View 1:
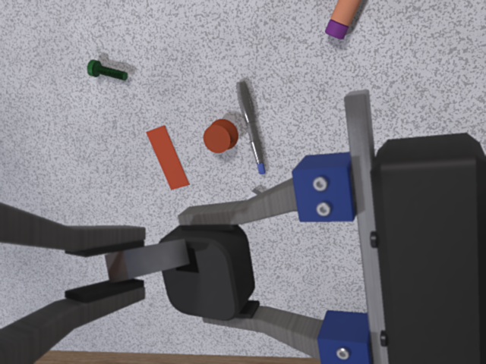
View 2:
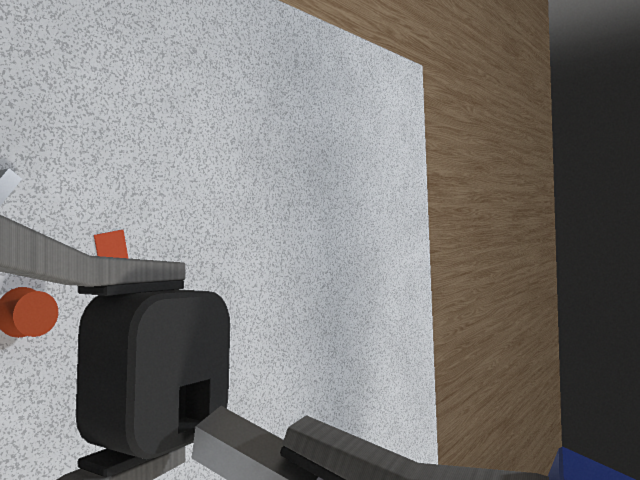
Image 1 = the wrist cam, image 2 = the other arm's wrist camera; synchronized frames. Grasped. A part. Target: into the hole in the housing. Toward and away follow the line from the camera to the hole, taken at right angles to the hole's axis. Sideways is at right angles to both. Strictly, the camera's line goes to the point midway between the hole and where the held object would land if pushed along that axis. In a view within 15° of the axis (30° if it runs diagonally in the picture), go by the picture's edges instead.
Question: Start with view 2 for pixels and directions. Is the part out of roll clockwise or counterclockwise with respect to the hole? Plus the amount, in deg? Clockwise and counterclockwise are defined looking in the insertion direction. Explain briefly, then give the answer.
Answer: Across its tip, its midline runs from x=193, y=442 to x=218, y=421
Matched to the hole, that would run from x=194, y=437 to x=217, y=425
So it's rolled about 17° counterclockwise
Answer: counterclockwise, 17°
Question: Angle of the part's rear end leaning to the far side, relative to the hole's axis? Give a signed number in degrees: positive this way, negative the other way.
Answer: 13
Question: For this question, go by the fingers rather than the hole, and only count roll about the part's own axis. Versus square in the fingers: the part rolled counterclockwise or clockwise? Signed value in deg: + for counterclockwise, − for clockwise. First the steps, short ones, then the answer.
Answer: Across its tip, its midline runs from x=193, y=442 to x=218, y=421
Square in the fingers, that would run from x=194, y=437 to x=217, y=425
So it's rolled about 16° counterclockwise
Answer: 16
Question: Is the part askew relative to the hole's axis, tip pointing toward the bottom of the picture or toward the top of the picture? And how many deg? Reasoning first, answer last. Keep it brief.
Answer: Tip at x=206, y=431
20 mm back along its center line: x=284, y=476
If it were straight, that would be at x=284, y=448
The difference has a component of 28.1 px toward the bottom of the picture
At about 5.37 px/mm, that's 28.1 / 5.37 = 5.2 mm
Its rear end leans asin(5.2 / 20) = 15° that way, so its tip points toward the top of the picture
Answer: up, 15°
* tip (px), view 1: x=177, y=253
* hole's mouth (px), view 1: x=184, y=259
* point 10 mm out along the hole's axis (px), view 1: x=169, y=274
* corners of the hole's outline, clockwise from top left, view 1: x=170, y=246, x=194, y=248, x=199, y=273, x=176, y=270
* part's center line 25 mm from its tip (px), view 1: x=121, y=265
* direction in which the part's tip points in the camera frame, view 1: [0.55, -0.01, 0.84]
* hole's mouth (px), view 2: x=194, y=405
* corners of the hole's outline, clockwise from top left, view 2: x=179, y=387, x=210, y=379, x=209, y=422, x=178, y=433
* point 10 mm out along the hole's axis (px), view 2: x=230, y=412
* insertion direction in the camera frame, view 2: [-0.86, 0.00, 0.50]
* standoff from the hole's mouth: 4.1 mm
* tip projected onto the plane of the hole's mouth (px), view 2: x=192, y=428
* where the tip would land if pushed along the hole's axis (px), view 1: x=184, y=247
